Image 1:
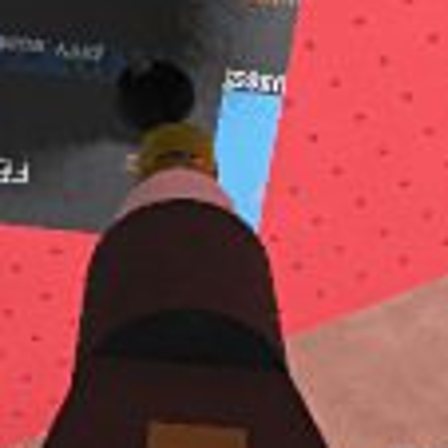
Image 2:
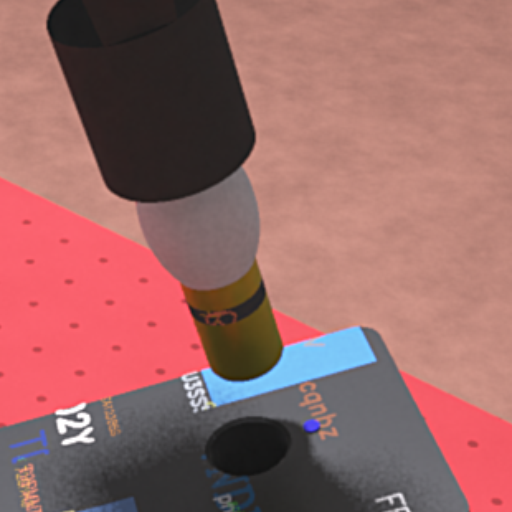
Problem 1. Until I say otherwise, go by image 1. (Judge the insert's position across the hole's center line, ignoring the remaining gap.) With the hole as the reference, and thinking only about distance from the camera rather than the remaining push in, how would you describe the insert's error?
Further from the camera than the target
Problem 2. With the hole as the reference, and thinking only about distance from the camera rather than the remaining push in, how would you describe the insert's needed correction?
Closer to the camera
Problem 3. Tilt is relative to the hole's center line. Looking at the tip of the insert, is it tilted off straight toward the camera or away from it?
Away
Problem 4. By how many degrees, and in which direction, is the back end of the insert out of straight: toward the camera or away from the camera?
5°, toward the camera
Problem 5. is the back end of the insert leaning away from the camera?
no
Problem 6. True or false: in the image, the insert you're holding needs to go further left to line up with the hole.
True
